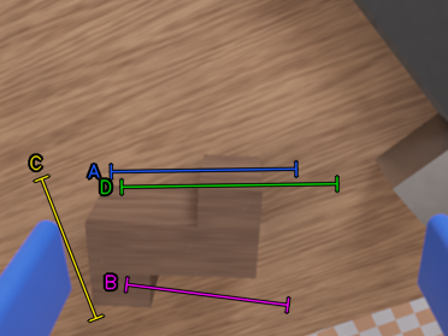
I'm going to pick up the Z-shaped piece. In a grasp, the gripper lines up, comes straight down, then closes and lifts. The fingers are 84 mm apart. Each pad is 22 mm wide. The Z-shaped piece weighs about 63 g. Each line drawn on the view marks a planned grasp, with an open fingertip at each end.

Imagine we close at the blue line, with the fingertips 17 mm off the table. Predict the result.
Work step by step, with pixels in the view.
Open fingertips: (111, 171) and (296, 168)
Way in: clear.
The fingers overlap it by 16 mm from their tips.
Width at the pads: 27 mm
Once gripped, the pads press on it head-on.
Weight: about 63 g
Center of mass: (177, 229), 39 mm horizontally from the middle of where it's gripped
The pads can hold that.
Answer: It's held firmly, and lifts cleanly.
